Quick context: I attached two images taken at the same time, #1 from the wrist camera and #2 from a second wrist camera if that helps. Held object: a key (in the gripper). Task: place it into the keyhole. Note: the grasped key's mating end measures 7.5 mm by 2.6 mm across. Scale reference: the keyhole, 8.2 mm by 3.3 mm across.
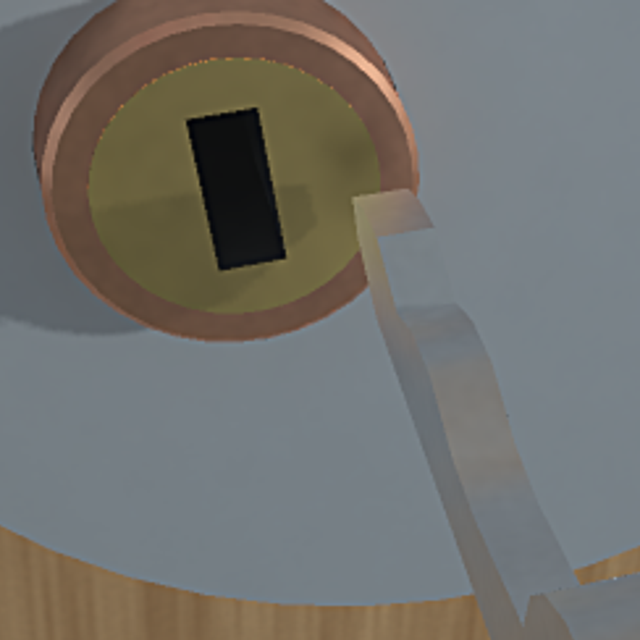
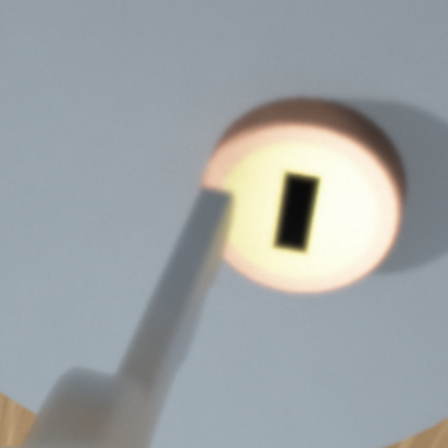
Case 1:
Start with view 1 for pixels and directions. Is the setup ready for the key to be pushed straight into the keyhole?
Not yet. Tilt the key's rear end 2.5° to the near side, pivoting on its tip. Shift the key 6.0 mm left and 1.7 mm to the near side. Then guide it straight in.
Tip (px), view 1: (382, 213)
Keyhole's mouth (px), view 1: (237, 190)
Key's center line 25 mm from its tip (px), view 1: (517, 566)
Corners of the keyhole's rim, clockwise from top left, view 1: (185, 118), (257, 106), (286, 258), (218, 271)
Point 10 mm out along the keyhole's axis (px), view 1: (273, 306)
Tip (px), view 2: (220, 209)
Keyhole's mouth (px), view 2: (296, 213)
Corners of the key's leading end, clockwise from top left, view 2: (207, 195), (236, 200), (233, 223), (204, 217)
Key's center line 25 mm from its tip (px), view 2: (145, 386)
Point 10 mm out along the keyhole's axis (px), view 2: (275, 279)
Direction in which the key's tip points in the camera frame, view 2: [0.32, -0.62, 0.72]
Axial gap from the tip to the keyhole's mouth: 2.8 mm
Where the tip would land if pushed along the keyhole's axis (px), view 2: (227, 192)
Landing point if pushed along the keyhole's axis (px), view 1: (370, 183)
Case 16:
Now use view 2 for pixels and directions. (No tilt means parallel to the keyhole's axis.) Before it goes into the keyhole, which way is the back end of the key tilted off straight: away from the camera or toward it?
The back end is tilted 2.5° toward the camera.
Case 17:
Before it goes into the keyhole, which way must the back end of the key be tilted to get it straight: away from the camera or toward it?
The back end must be tilted 2.5° away from the camera.
